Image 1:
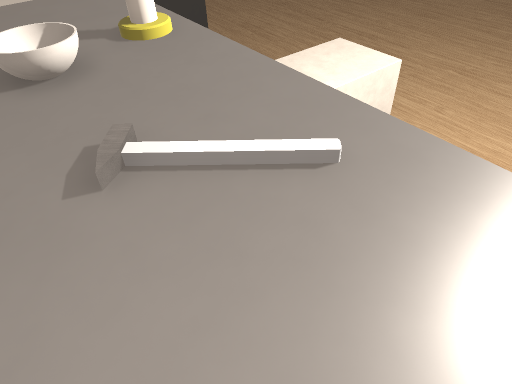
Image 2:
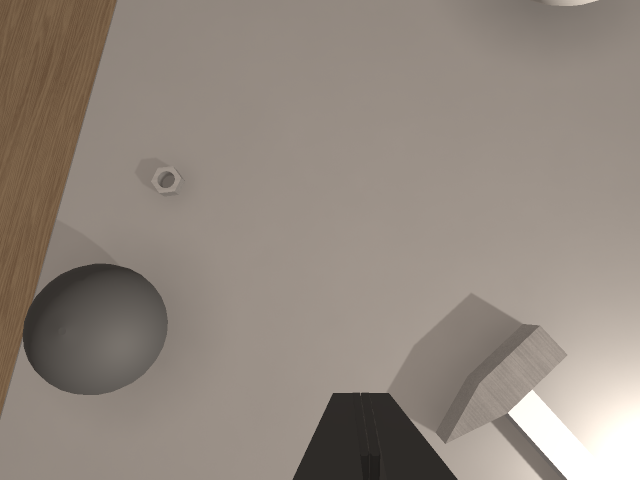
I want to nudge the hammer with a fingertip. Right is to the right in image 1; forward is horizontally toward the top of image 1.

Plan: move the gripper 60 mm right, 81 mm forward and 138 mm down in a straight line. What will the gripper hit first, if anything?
The hammer
